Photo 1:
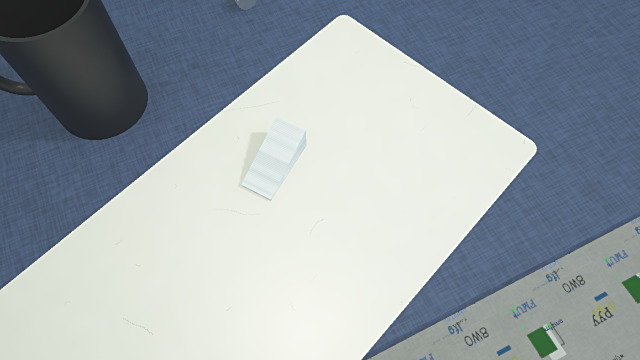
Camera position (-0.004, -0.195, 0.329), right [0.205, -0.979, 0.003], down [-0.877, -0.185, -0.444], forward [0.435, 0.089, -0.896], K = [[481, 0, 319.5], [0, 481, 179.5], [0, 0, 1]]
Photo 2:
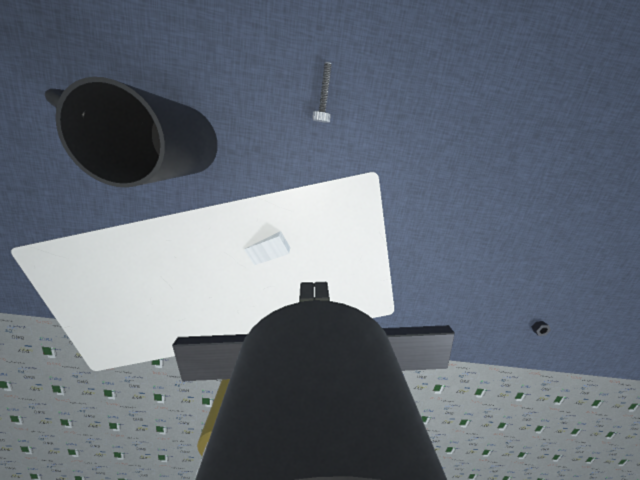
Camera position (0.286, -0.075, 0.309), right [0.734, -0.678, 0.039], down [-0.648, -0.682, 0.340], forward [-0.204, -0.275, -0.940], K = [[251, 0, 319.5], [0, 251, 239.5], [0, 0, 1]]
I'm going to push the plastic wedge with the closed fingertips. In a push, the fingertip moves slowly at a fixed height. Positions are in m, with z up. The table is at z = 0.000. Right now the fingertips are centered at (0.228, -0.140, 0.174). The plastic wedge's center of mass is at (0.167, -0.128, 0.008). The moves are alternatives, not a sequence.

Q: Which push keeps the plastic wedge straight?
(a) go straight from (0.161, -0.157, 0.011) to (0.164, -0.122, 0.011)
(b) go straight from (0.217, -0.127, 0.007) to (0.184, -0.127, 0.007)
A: (b)
